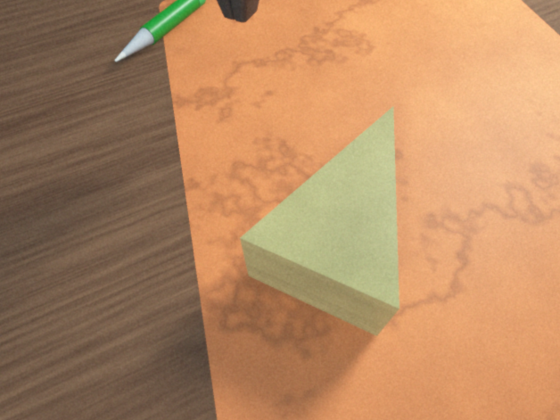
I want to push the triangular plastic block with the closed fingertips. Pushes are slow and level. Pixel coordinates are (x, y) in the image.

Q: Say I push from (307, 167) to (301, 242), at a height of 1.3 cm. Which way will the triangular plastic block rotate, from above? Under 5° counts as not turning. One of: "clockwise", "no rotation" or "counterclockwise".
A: counterclockwise
